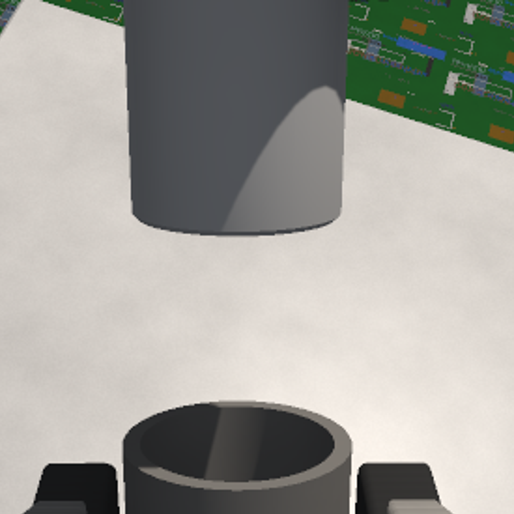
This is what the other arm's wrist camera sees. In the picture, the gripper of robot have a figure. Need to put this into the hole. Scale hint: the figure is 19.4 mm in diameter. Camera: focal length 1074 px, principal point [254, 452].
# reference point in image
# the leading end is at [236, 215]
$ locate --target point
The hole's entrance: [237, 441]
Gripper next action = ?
It's lined up and straight, so guide it straight in.
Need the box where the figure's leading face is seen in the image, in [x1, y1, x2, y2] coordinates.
[137, 197, 335, 236]
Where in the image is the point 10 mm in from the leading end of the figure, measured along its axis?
[236, 102]
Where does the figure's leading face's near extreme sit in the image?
[236, 236]
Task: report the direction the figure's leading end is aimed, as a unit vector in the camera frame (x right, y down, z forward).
[0.00, 0.92, 0.40]
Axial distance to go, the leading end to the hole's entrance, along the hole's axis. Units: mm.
23 mm
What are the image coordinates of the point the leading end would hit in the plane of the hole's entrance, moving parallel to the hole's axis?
[237, 441]
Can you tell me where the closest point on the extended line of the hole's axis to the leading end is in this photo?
[236, 215]
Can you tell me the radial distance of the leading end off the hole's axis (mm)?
0 mm
